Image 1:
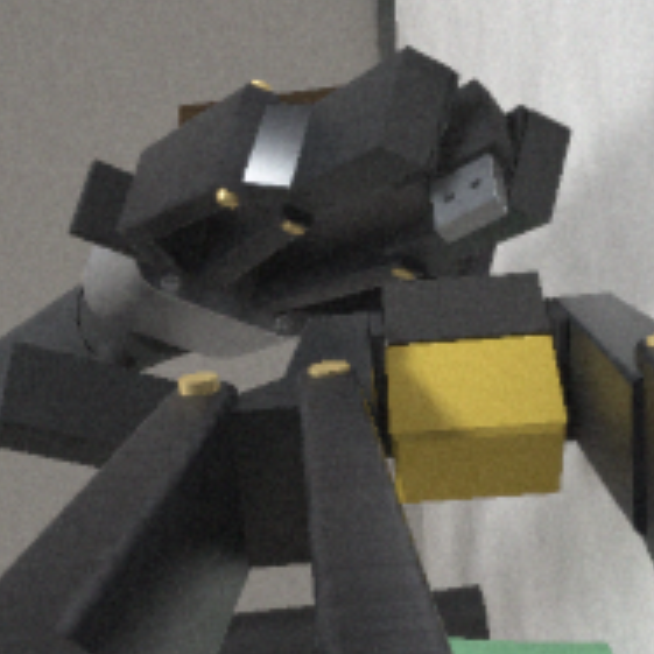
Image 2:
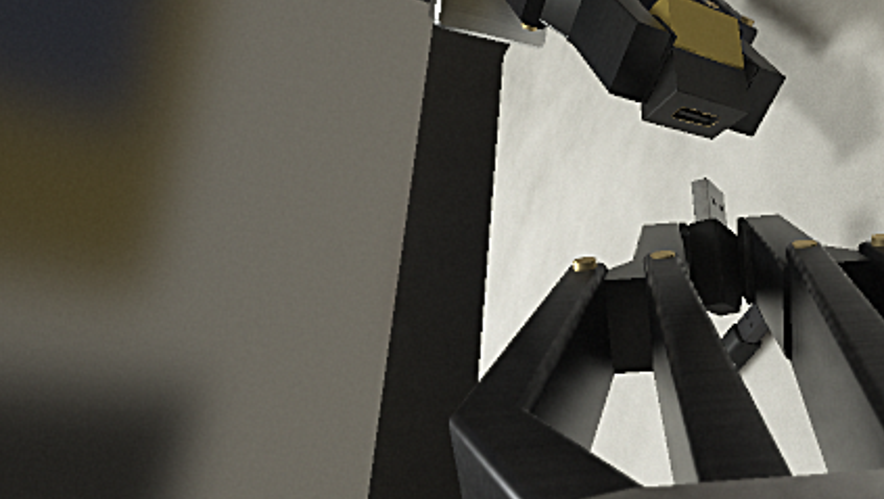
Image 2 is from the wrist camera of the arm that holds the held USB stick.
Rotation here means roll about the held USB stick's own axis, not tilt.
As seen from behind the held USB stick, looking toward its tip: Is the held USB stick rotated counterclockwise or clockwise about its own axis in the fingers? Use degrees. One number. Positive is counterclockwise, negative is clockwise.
26

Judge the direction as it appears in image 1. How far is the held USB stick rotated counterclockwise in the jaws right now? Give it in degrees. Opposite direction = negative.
-26

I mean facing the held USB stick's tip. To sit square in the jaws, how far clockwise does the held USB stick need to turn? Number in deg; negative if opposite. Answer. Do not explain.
-26

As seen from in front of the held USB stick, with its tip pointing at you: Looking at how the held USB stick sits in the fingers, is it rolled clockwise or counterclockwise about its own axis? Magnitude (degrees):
Clockwise, 26°
